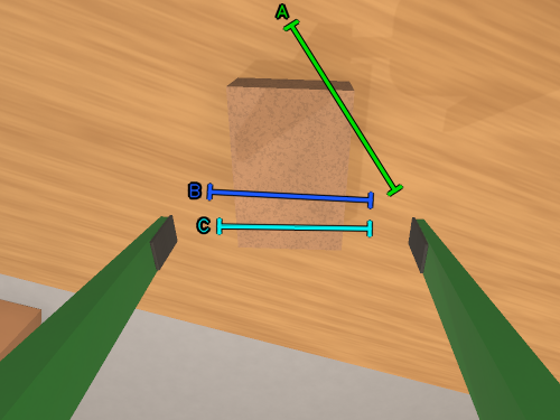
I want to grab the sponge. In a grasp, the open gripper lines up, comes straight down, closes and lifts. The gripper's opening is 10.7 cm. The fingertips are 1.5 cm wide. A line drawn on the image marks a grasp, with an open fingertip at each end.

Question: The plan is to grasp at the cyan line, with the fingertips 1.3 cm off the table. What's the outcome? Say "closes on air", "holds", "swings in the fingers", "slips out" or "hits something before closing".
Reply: holds
